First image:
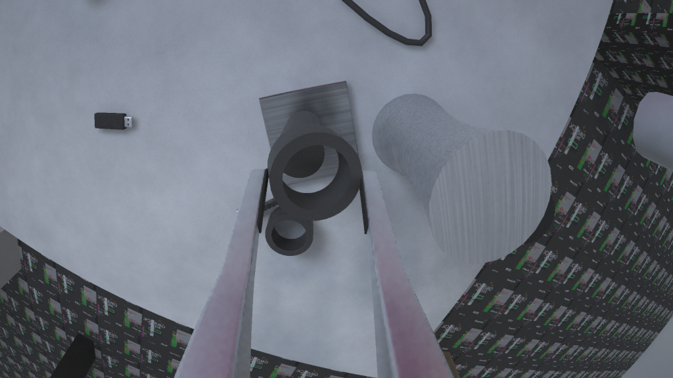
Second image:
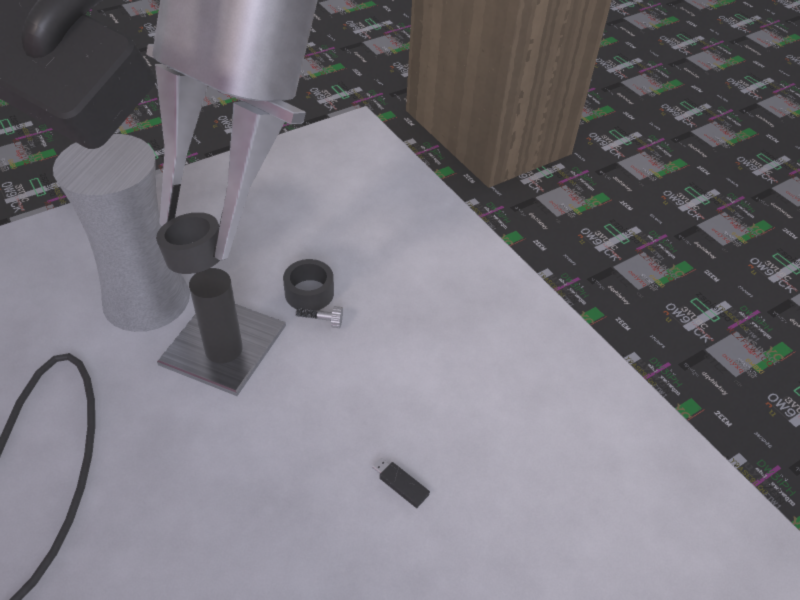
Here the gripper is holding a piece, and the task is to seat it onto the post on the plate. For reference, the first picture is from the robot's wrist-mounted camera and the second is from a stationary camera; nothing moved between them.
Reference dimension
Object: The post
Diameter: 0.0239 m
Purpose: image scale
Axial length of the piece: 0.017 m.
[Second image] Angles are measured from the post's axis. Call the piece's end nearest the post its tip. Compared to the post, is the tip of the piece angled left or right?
Right.
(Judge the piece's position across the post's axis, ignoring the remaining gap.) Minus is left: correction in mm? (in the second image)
4.2 mm
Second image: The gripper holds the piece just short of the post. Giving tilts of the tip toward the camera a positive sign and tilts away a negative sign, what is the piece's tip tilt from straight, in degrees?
+9°
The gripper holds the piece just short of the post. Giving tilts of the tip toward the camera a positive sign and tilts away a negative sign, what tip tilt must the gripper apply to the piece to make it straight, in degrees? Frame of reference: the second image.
-9°
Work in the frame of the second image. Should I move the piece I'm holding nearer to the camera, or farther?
I should move it nearer.
